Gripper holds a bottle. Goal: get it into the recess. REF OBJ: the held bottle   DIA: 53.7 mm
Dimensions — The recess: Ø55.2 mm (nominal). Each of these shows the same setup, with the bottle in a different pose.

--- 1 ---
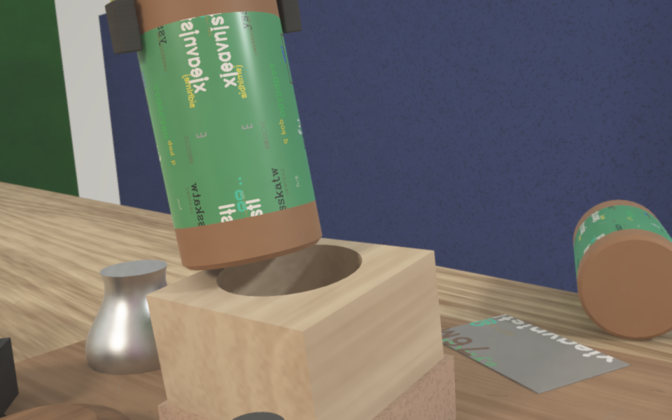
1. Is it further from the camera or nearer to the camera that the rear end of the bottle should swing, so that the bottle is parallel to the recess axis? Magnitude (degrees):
nearer, 10.4°
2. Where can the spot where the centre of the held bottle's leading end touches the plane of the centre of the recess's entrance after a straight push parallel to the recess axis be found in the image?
x=256, y=268
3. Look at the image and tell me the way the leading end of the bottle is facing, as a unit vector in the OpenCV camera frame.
[0.19, 0.98, 0.07]

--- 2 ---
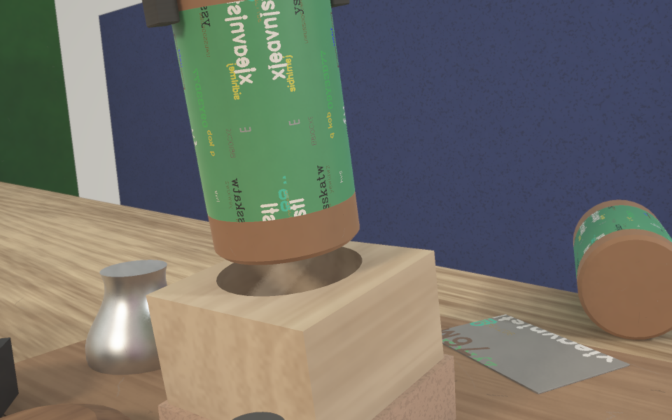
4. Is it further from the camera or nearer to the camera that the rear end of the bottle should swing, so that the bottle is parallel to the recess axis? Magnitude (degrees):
further, 0.3°
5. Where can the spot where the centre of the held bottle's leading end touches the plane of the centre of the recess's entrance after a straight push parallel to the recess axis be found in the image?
x=292, y=269
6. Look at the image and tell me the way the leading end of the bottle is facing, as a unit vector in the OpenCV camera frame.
[0.13, 0.96, 0.25]

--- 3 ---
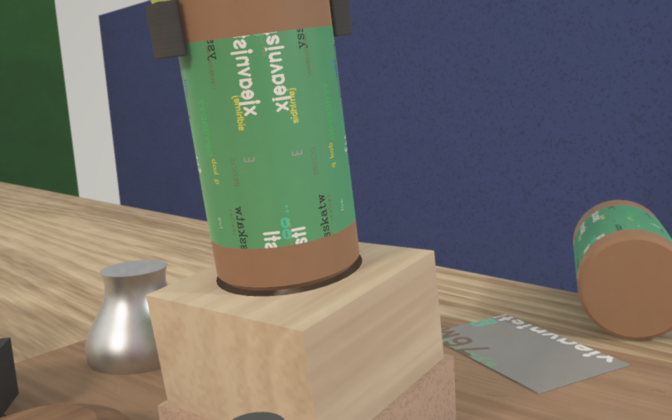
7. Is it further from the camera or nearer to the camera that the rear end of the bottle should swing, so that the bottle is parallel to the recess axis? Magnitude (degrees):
0.0°
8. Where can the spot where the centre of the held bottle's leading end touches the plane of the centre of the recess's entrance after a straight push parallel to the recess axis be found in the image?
x=289, y=268
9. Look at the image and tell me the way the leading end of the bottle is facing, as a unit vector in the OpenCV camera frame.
[0.12, 0.96, 0.25]

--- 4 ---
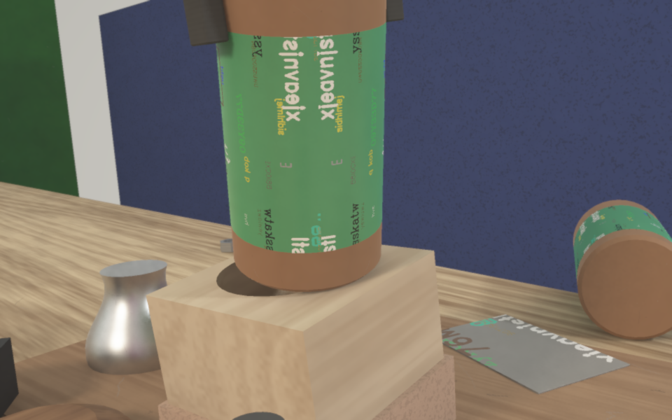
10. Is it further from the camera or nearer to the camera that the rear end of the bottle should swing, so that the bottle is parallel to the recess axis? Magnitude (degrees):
further, 11.1°
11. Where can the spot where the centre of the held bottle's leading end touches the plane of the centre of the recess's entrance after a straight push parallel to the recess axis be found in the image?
x=309, y=270
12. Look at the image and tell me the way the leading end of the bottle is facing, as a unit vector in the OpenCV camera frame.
[0.01, 0.91, 0.42]

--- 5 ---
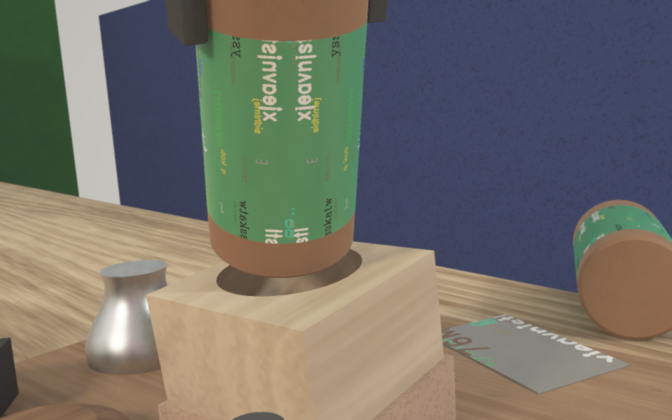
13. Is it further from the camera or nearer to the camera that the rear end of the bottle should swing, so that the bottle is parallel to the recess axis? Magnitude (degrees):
further, 18.5°
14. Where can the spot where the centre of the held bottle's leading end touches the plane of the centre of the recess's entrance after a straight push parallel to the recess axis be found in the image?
x=286, y=265
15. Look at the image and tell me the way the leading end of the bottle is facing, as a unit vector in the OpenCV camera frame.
[-0.04, 0.85, 0.53]

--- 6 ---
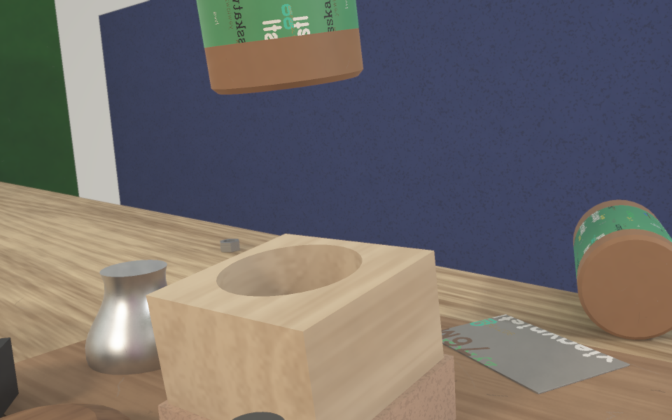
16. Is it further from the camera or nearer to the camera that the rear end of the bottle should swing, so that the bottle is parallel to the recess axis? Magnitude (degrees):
0.0°
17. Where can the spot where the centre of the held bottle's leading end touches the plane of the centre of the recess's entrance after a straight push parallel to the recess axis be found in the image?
x=313, y=264
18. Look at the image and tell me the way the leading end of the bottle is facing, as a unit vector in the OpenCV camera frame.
[0.12, 0.96, 0.25]

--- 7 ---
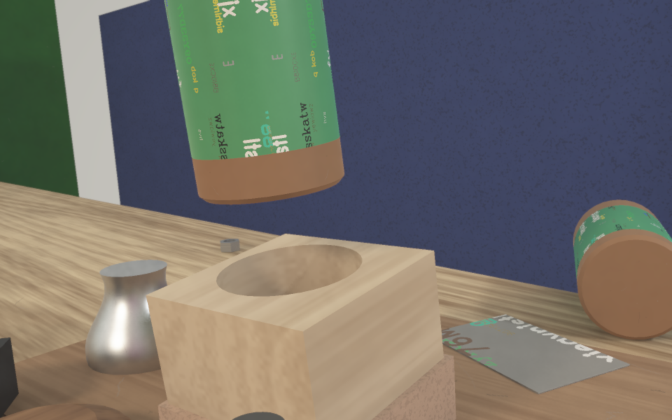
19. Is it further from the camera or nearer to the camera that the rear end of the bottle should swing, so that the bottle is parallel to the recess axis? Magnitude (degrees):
nearer, 2.5°
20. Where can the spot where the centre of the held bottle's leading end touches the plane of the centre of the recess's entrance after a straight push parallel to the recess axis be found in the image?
x=284, y=267
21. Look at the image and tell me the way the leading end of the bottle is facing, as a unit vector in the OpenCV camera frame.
[0.13, 0.97, 0.21]
